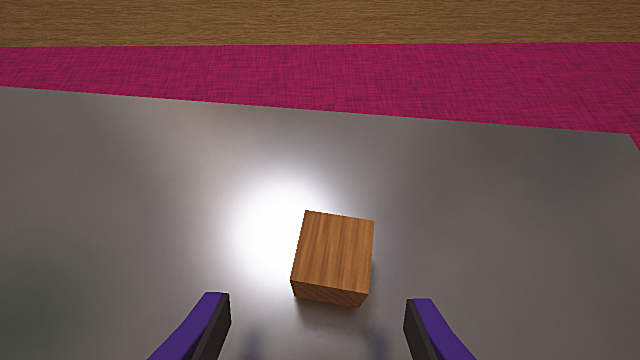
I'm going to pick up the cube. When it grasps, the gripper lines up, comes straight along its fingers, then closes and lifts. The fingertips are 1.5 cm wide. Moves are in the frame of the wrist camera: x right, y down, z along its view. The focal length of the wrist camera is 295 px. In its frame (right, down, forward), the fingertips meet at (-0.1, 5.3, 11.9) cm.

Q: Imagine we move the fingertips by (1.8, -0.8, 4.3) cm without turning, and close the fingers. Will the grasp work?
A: Yes

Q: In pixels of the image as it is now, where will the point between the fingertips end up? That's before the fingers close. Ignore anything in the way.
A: (350, 262)

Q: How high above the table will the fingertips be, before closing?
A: 1.1 cm

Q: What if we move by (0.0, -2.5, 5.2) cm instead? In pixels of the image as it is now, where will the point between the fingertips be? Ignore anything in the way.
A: (318, 228)

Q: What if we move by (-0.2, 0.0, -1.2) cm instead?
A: (311, 325)
